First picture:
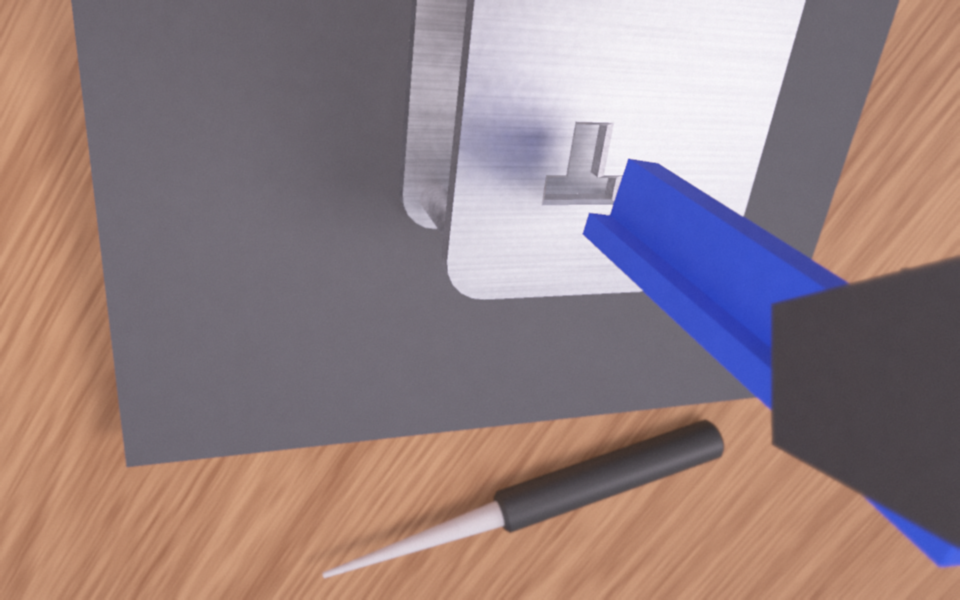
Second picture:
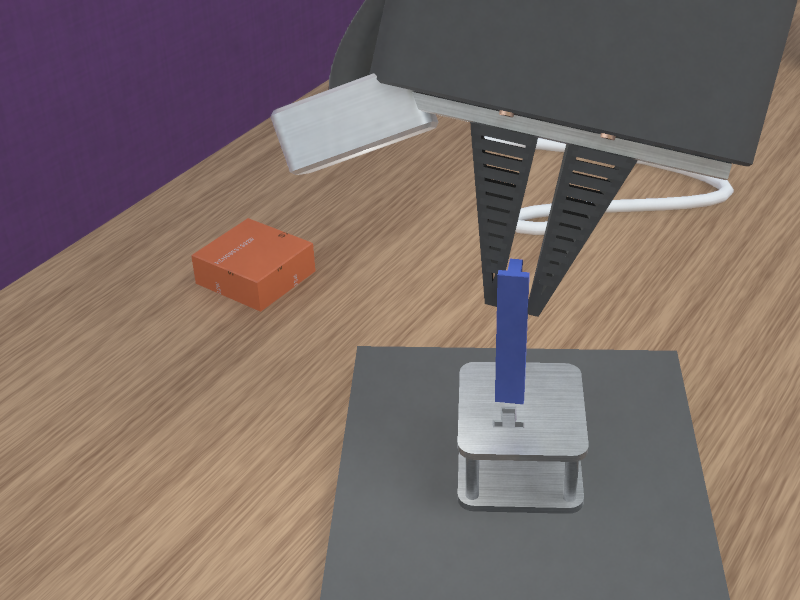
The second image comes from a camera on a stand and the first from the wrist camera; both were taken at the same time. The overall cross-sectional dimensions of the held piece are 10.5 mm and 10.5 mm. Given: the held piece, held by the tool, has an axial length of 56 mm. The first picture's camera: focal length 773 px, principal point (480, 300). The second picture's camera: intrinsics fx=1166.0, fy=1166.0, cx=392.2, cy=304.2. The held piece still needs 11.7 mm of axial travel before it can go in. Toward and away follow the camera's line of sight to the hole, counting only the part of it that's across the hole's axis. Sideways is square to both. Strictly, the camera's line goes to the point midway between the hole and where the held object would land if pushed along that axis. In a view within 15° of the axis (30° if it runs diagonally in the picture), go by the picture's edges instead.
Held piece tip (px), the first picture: (629, 199)
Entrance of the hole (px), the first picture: (587, 164)
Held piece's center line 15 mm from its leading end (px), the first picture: (693, 248)
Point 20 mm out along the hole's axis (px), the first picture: (661, 219)
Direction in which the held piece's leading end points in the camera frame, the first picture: [-0.31, -0.47, 0.83]
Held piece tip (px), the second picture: (510, 394)
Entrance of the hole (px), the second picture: (508, 417)
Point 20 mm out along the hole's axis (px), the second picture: (510, 375)
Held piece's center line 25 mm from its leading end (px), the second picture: (512, 340)
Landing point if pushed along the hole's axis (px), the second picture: (509, 418)
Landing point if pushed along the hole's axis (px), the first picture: (589, 169)
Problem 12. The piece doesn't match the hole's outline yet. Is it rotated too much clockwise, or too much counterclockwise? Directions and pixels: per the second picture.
It's rotated too much clockwise.
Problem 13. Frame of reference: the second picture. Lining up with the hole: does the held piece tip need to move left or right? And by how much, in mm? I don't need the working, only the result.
0.5 mm left
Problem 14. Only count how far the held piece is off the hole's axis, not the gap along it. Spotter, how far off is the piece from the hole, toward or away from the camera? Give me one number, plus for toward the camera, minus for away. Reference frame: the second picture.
+0.7 mm
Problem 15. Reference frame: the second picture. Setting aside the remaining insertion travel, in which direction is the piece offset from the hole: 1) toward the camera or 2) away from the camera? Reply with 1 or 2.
1
